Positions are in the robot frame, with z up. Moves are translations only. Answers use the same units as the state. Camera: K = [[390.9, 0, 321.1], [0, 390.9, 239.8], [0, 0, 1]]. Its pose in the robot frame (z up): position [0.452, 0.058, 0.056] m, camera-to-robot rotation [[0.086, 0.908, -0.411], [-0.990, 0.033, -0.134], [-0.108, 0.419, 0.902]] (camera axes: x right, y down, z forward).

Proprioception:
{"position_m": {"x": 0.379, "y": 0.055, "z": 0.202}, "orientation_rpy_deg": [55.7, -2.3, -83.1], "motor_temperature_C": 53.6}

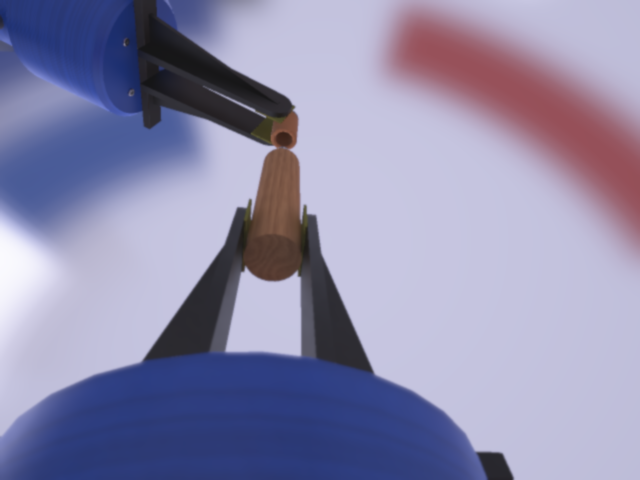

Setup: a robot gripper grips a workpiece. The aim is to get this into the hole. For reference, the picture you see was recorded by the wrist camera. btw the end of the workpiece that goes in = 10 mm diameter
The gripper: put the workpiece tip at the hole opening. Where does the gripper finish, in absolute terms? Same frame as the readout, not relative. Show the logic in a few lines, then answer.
Now at {"x": 0.379, "y": 0.055, "z": 0.202}
Move by {"x": -0.011, "y": -0.001, "z": 0.001}
x: 0.379 - 0.011 = 0.368
y: 0.055 - 0.001 = 0.054
z: 0.202 + 0.001 = 0.203
So: {"x": 0.368, "y": 0.054, "z": 0.203}
